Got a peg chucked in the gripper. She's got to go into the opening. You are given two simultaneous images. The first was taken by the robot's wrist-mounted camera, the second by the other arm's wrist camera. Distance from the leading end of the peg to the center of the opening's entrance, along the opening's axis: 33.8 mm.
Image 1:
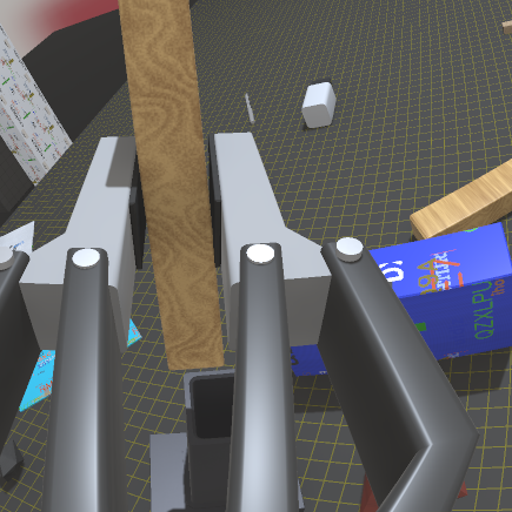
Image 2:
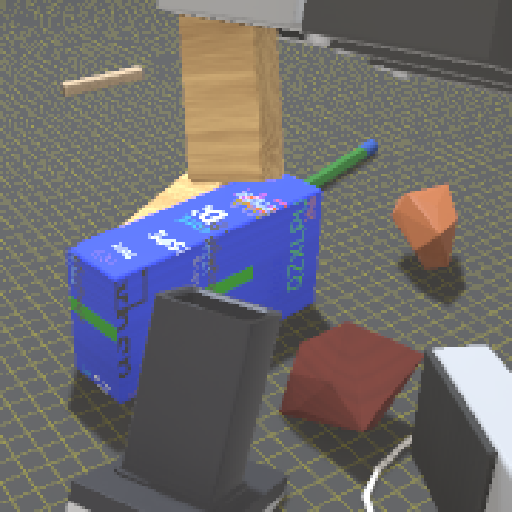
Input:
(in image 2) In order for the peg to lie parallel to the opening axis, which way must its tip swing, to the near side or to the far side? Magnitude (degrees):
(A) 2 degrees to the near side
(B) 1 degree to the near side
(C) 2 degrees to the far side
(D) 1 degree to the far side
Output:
C

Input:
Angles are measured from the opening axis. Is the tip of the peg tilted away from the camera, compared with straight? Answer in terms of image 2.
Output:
No

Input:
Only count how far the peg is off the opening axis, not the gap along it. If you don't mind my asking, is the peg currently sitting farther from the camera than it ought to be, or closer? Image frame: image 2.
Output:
closer

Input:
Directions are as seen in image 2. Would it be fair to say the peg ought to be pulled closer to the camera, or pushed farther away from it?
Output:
pushed

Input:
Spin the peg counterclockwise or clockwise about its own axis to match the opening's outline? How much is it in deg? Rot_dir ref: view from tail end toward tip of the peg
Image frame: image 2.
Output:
Counterclockwise, 3 degrees

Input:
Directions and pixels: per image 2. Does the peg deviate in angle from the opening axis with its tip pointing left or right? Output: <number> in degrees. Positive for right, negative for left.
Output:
14

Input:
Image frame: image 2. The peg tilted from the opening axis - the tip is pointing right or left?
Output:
Right

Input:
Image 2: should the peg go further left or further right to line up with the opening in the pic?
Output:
further right

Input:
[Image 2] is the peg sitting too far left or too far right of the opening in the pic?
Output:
too far left
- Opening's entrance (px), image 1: [221, 405]
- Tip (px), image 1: [196, 347]
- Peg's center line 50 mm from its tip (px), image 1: [176, 181]
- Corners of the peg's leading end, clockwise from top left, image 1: [174, 329], [217, 325], [221, 367], [172, 370]
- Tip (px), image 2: [236, 181]
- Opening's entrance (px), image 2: [219, 303]
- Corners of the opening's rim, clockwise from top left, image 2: [166, 295], [195, 288], [271, 311], [246, 320]
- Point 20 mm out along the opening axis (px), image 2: [234, 231]
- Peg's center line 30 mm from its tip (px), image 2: [230, 63]
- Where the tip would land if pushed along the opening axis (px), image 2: [211, 308]
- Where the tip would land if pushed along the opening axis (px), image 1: [197, 409]

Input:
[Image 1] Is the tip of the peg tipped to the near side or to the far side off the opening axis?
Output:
Near side

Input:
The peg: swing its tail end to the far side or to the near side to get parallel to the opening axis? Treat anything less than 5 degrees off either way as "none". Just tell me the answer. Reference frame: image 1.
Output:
Near side

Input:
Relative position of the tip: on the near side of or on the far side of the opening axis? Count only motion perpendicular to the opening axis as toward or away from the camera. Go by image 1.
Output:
Near side

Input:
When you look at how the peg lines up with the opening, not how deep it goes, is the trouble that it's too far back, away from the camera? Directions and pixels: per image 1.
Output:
No
